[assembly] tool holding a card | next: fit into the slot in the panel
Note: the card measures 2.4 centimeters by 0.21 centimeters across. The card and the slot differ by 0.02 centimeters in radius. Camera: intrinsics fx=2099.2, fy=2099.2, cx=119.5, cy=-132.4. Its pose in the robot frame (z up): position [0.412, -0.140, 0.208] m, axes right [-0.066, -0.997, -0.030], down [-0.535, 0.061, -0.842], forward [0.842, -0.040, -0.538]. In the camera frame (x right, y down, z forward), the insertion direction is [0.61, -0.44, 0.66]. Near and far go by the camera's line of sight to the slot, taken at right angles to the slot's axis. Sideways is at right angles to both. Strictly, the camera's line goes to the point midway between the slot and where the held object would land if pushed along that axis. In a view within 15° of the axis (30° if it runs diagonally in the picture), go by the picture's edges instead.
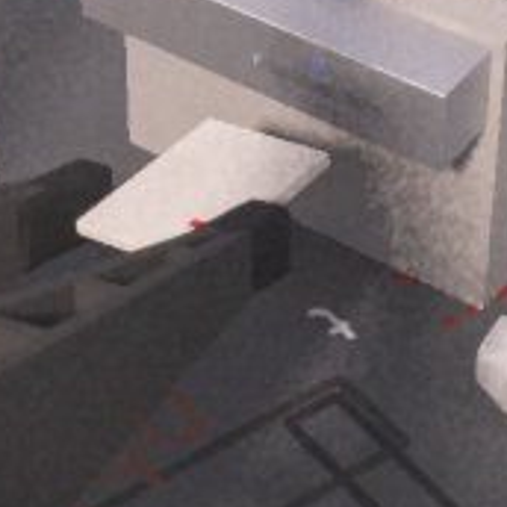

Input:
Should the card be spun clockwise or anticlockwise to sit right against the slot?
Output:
clockwise

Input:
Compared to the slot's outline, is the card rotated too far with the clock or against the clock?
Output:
against

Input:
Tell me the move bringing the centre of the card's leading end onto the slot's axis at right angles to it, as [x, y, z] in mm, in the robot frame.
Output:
[-0.2, -0.2, 2.4]

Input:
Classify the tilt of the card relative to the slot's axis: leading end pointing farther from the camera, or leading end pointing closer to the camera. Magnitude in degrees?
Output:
2° closer

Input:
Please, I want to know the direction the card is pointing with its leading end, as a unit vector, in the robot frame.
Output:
[0.71, -0.71, 0.00]

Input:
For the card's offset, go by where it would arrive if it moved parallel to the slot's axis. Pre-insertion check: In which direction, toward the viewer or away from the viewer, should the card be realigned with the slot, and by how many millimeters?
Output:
Toward the viewer, 2.1 mm

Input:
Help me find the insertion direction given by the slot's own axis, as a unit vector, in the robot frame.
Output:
[0.75, -0.66, 0.00]

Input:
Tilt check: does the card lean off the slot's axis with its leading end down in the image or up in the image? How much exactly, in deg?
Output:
3° down

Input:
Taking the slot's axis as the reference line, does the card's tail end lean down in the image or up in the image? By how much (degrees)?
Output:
3° up

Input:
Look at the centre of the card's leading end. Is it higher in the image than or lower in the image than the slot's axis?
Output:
lower

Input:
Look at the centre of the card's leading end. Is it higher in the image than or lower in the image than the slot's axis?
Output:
lower

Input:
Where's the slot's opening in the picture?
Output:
(316,86)

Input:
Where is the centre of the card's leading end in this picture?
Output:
(268,140)

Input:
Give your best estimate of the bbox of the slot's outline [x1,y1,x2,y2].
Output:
[252, 52, 382, 121]

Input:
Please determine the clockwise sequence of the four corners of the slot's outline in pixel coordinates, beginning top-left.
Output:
(252,52), (382,108), (381,121), (252,65)

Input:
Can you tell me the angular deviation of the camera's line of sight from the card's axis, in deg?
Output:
52

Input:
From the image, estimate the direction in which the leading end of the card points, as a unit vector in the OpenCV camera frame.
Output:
[0.66, -0.42, 0.63]

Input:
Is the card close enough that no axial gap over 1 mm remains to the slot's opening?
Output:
no

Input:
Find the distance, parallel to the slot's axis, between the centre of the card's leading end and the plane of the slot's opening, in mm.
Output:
12.9 mm

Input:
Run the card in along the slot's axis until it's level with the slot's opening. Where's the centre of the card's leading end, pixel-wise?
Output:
(314,97)
